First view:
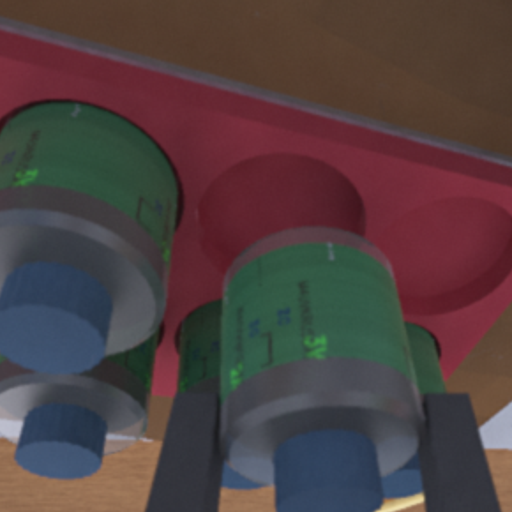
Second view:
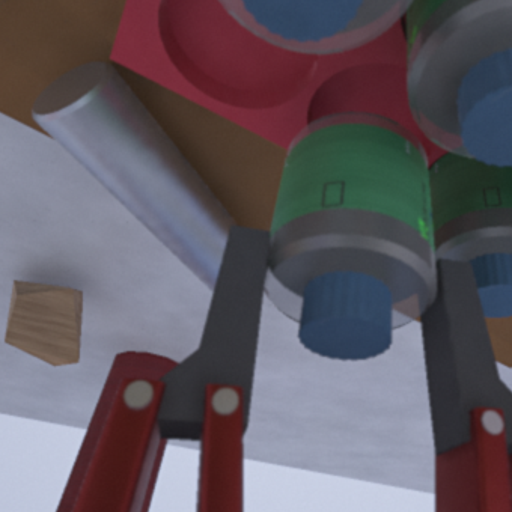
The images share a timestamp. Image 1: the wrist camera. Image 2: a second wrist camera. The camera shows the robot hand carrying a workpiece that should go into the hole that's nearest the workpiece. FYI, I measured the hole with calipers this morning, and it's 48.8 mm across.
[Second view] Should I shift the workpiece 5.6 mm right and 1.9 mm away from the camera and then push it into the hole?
No. Swing the workpiece's rear end 3° away from the camera, pivoting on its leading end. Then make that move, and push it straight in.
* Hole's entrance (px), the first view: [282, 230]
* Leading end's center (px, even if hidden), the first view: [308, 287]
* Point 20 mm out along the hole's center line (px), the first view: [285, 279]
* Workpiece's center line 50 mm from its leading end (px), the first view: [325, 460]
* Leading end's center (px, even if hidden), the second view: [356, 166]
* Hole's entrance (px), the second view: [376, 124]
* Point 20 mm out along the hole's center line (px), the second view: [373, 165]
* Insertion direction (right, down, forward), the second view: [0.08, -0.79, 0.61]
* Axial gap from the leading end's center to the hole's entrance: 23.0 mm
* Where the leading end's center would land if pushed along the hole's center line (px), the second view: [360, 119]
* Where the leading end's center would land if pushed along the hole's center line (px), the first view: [302, 230]
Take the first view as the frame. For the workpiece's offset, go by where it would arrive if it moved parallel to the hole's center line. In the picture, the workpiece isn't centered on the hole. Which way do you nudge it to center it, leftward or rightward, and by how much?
Leftward, 5.8 mm
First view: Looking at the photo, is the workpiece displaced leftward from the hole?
No
